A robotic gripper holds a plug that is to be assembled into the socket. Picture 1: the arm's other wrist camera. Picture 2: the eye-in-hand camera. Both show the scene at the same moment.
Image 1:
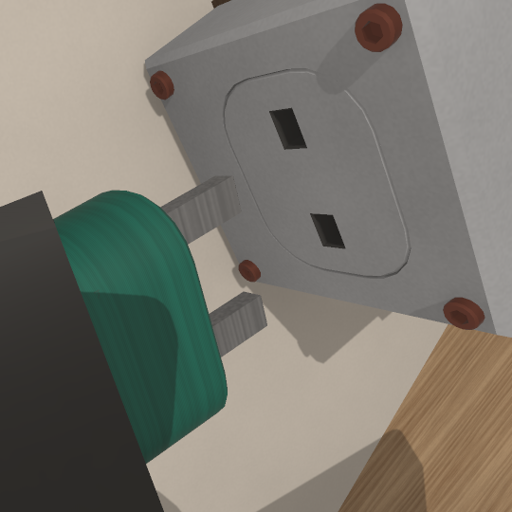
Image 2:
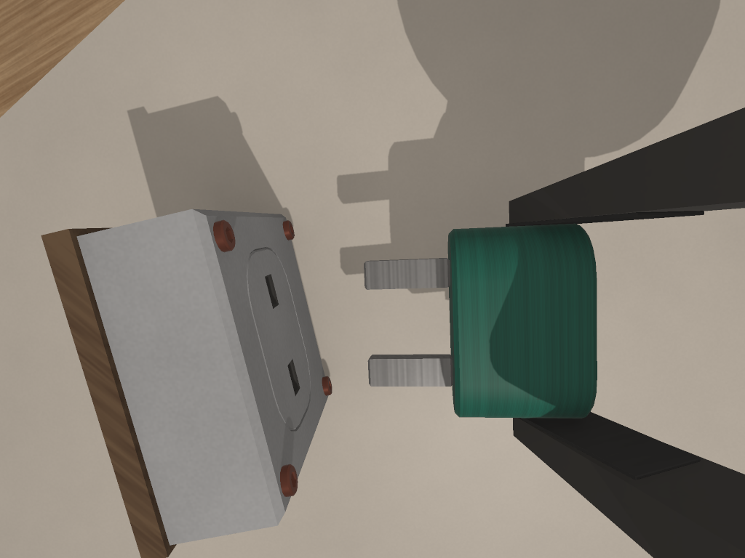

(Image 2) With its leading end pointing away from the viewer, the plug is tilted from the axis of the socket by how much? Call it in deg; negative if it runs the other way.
2.9
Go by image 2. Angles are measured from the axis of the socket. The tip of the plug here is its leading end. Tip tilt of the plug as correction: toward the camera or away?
As correction, the tip should be tilted 2.9° toward the camera.
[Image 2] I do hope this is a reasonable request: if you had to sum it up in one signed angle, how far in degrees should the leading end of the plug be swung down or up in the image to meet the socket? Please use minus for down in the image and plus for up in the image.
-10.8°
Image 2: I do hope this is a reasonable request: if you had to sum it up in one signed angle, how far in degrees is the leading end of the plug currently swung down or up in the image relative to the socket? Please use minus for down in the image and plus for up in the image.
+10.8°
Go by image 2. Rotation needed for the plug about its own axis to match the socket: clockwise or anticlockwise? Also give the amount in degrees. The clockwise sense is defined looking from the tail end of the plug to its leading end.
3.1 degrees anticlockwise
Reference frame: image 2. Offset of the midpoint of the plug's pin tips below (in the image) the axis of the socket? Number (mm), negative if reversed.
1
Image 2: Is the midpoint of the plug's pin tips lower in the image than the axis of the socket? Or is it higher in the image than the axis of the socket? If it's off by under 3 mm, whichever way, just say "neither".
neither
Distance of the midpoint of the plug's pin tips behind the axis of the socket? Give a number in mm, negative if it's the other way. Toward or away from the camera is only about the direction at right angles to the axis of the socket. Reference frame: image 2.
-5
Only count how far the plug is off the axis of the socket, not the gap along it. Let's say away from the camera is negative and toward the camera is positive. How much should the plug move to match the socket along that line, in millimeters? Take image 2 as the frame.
-5 mm
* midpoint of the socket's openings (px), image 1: (308, 182)
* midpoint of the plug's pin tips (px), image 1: (244, 252)
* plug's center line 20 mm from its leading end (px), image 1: (155, 308)
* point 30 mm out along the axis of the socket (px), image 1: (188, 279)
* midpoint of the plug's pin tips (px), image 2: (367, 323)
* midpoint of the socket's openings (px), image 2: (283, 334)
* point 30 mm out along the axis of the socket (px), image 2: (403, 308)
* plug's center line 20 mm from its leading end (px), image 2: (456, 321)
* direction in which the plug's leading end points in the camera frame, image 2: [-0.99, 0.03, 0.14]
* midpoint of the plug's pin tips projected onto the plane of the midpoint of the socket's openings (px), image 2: (277, 342)
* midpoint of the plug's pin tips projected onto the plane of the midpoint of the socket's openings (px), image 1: (332, 180)
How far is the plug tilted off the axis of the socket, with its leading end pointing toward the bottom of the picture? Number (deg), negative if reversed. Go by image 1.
6.2
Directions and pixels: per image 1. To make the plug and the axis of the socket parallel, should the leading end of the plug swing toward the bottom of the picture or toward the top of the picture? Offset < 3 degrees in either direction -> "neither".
up
